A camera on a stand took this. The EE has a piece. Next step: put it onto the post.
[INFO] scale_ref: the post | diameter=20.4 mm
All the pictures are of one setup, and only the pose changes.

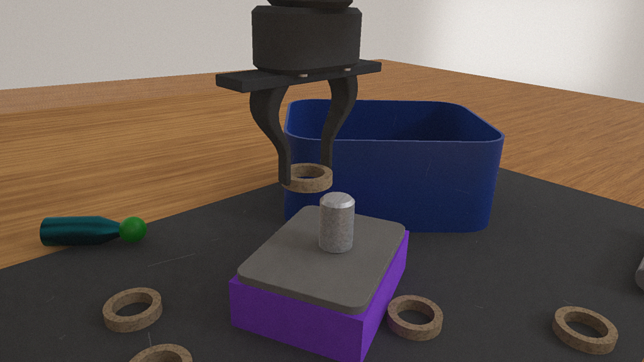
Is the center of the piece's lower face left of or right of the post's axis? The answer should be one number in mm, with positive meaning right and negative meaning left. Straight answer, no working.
-19
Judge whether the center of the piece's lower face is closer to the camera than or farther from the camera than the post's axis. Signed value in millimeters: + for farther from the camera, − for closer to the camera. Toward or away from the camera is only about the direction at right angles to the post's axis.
20
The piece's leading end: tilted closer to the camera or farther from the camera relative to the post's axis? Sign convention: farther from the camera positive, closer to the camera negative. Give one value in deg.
0

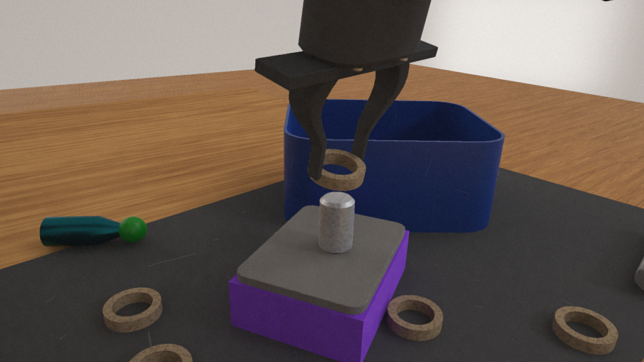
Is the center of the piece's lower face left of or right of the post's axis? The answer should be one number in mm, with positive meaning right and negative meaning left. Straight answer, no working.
-2
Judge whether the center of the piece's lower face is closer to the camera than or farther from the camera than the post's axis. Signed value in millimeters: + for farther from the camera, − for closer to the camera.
-2
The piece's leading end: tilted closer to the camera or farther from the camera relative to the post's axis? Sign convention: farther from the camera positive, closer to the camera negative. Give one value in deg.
11

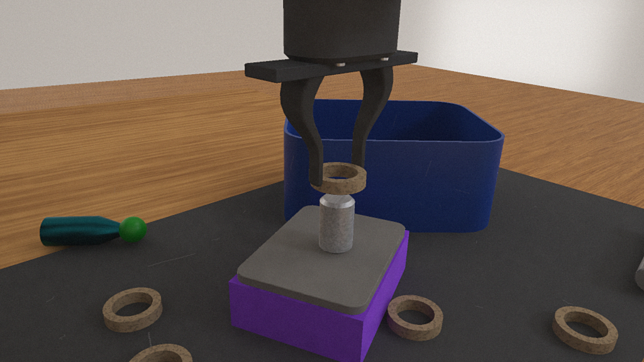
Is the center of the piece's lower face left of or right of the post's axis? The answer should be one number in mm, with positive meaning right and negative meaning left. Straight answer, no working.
0
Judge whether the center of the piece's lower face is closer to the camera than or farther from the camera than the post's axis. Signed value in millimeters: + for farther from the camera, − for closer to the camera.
0
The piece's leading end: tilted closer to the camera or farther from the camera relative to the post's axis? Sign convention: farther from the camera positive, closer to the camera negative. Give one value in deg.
0

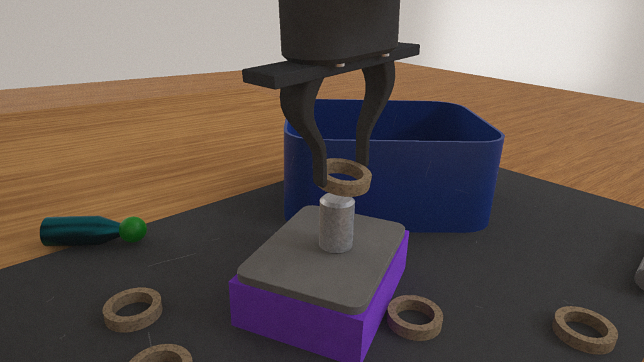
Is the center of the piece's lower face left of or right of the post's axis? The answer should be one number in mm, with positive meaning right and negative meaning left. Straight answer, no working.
2
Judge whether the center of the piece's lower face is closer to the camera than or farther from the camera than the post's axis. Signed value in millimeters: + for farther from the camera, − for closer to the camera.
-2
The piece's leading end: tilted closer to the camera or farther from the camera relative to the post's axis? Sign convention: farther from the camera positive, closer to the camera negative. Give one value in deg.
6

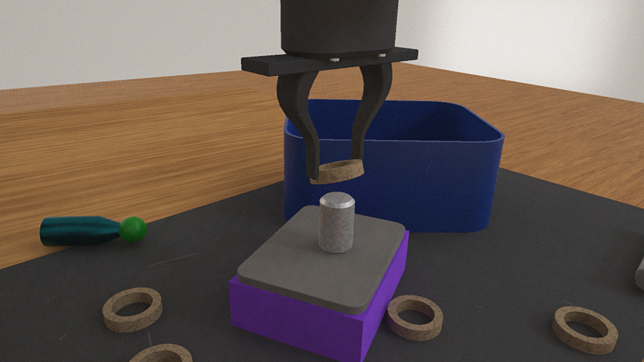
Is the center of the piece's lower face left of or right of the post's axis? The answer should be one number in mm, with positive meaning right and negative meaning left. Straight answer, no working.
-1
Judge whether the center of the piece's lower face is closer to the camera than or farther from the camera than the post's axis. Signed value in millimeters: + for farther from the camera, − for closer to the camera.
5
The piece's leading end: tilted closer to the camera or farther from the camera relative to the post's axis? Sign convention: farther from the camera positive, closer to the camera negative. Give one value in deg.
-13

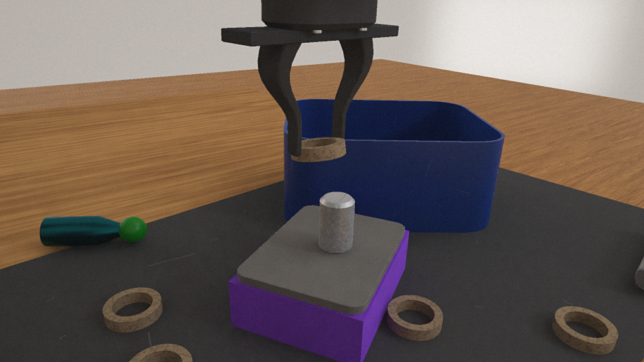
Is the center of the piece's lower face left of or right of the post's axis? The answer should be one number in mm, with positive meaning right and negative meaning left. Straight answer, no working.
-12
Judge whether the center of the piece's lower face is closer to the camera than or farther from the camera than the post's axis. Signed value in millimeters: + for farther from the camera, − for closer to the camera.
7
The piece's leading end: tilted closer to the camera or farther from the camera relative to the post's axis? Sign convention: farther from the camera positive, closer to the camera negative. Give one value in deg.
-7
